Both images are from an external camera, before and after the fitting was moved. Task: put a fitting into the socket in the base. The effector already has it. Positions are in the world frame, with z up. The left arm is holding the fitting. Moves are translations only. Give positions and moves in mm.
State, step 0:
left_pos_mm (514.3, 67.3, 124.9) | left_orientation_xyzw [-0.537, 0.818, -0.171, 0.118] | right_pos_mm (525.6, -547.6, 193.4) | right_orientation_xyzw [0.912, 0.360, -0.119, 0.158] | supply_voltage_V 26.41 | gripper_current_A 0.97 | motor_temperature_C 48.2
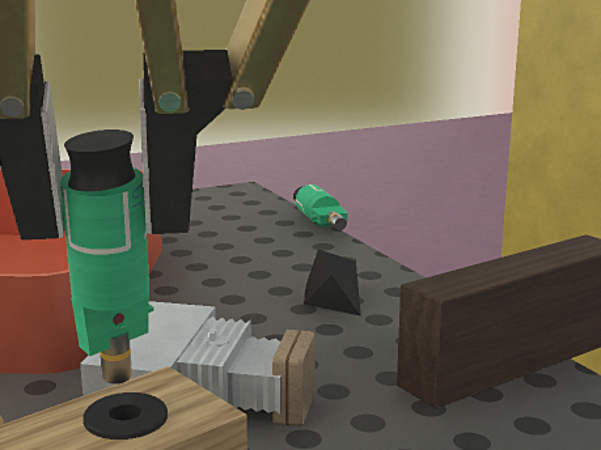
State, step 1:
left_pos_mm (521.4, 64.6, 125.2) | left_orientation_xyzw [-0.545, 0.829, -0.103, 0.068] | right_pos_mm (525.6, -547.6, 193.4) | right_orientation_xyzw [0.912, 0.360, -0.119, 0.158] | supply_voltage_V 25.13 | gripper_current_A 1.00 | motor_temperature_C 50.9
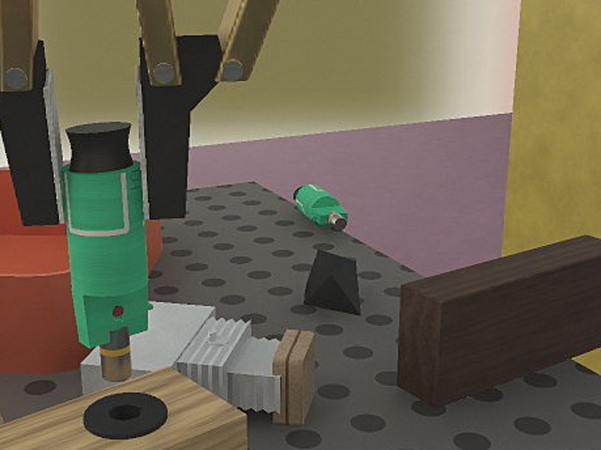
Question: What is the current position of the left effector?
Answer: (521.4, 64.6, 125.2)
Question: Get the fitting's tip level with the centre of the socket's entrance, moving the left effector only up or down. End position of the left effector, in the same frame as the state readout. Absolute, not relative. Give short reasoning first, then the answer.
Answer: Now at (521.4, 64.6, 125.2)
Move by (0.0, 0.0, -10.8)
x: 521.4 + 0.0 = 521.4
y: 64.6 + 0.0 = 64.6
z: 125.2 - 10.8 = 114.4
Final answer: (521.4, 64.6, 114.4)
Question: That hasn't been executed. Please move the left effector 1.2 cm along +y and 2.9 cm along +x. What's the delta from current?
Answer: (29.0, 12.0, 0.0)
